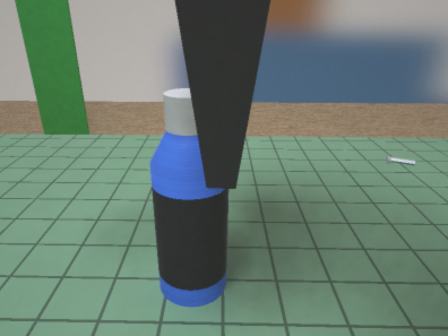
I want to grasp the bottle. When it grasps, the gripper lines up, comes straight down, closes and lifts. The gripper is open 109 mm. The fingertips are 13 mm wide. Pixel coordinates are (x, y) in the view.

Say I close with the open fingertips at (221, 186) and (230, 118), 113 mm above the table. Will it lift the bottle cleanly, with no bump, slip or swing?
No.
